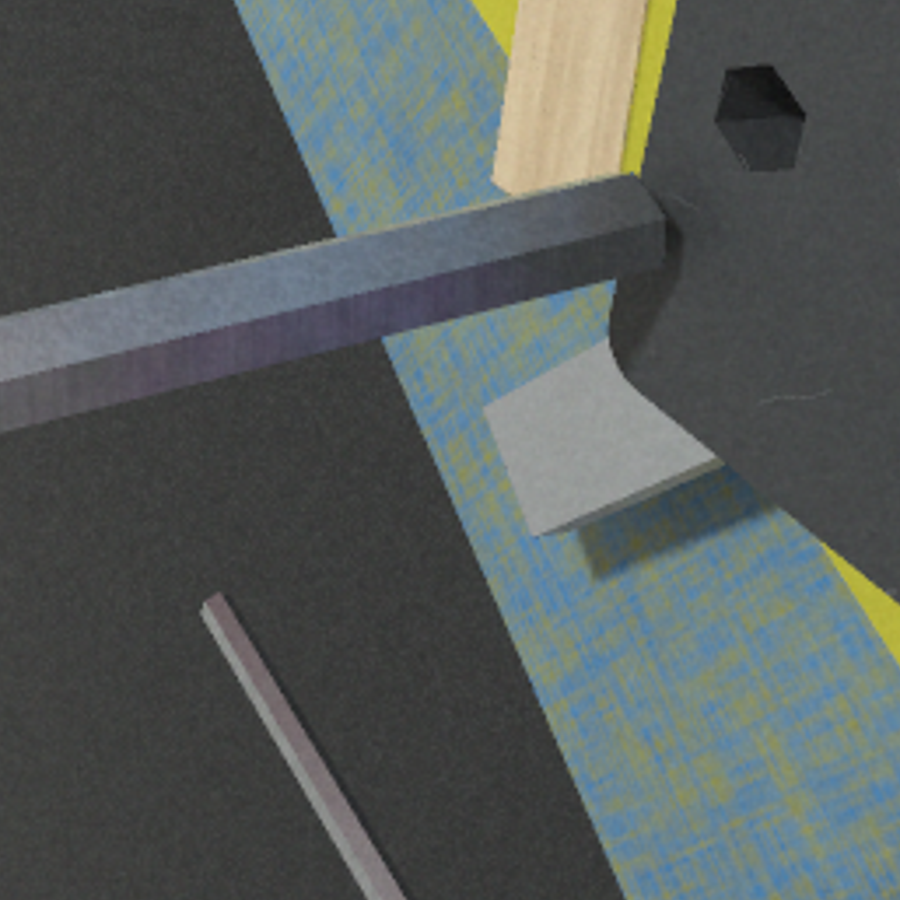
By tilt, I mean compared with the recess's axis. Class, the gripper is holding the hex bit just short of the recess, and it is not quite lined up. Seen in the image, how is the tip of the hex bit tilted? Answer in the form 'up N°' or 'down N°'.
up 7.5°
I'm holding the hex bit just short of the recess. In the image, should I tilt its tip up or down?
Down
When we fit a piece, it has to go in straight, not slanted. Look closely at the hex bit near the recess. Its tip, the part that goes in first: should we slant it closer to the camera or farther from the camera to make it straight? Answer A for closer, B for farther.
B
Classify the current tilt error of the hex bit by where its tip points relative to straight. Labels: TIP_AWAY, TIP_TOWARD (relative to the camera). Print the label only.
TIP_TOWARD
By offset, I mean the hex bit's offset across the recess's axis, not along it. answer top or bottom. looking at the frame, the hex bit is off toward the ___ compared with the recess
bottom
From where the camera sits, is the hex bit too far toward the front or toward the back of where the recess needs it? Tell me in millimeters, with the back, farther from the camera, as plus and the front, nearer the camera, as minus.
+10.7 mm
